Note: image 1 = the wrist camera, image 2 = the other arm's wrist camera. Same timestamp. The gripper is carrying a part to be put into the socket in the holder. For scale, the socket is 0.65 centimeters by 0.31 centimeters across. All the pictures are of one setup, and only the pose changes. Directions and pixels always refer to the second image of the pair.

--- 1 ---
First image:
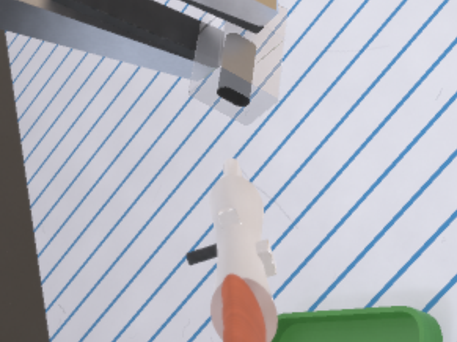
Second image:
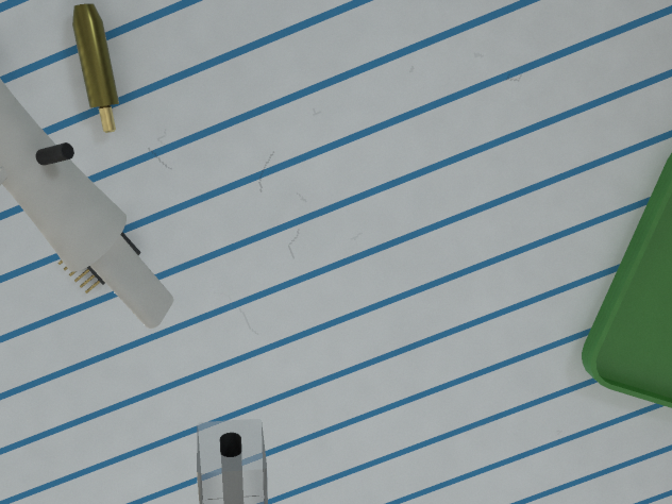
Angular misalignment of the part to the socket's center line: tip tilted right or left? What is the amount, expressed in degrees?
30° right
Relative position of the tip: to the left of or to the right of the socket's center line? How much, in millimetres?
9 mm left
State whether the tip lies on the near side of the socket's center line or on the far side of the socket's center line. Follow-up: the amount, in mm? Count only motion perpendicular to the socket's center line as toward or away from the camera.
2 mm to the near side
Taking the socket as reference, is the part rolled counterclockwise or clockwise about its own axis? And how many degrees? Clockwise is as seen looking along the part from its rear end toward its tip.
35° clockwise
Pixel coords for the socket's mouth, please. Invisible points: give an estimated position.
(230, 444)
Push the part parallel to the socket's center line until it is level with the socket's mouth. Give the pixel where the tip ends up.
(173, 459)

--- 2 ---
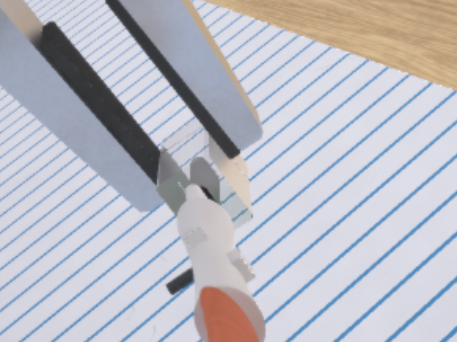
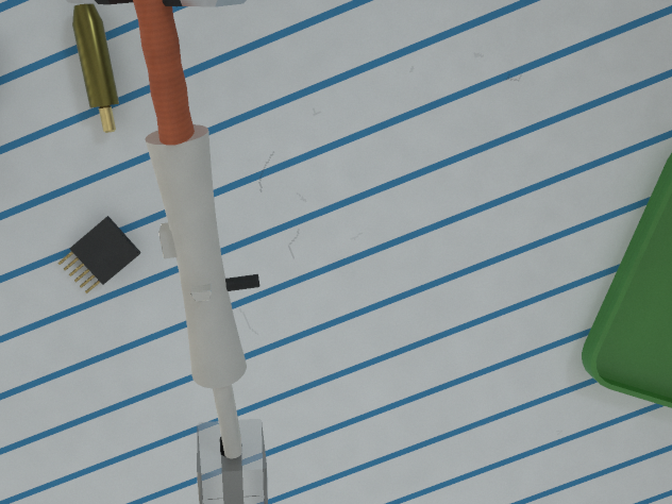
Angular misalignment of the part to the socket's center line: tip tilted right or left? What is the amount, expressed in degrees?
6° right
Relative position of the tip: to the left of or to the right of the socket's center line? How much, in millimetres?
0 mm
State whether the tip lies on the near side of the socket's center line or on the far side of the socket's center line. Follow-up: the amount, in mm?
1 mm to the near side
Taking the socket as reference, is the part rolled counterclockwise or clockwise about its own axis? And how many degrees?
1° clockwise
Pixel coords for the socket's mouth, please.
(230, 444)
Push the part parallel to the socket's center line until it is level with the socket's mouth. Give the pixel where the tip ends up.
(233, 449)
